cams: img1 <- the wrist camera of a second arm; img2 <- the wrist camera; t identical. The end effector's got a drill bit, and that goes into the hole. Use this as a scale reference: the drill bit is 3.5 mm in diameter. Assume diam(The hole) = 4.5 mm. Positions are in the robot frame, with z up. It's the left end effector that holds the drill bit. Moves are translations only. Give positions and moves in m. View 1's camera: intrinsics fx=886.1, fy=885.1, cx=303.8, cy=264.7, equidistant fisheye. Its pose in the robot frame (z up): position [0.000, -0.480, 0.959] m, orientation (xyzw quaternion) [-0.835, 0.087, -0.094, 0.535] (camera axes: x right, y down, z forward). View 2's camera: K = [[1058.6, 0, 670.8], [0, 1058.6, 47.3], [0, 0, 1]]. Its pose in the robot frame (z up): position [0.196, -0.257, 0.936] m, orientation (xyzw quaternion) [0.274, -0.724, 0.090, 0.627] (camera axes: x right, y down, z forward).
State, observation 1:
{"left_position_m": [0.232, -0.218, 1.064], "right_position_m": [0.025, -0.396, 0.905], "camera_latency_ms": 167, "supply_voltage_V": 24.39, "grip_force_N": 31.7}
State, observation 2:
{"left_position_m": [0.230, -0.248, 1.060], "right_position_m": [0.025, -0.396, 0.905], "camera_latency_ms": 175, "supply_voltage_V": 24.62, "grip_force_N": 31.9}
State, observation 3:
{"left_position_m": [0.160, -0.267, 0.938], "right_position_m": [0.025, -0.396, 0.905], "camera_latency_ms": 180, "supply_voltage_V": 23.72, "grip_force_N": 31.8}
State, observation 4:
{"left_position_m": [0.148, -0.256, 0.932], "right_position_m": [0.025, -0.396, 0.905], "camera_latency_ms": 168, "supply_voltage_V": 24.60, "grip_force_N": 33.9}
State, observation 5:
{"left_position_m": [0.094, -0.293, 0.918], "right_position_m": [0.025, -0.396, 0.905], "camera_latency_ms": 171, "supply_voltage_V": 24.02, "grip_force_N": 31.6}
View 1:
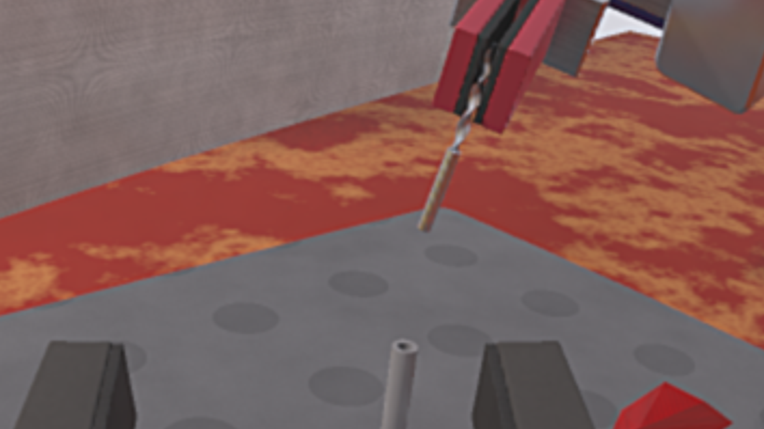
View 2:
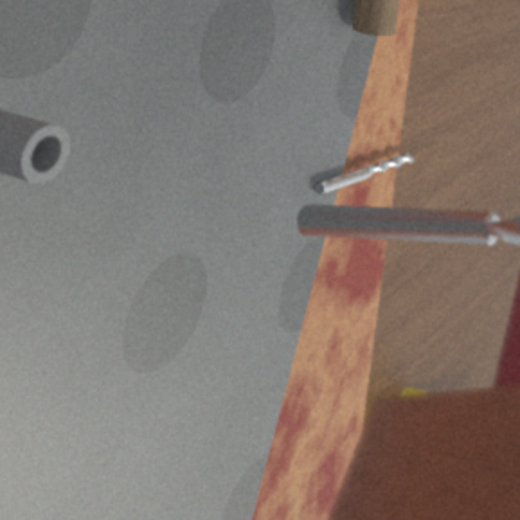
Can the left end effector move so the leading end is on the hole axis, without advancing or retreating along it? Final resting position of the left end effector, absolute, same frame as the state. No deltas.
[0.093, -0.293, 0.918]
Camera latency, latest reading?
171 ms
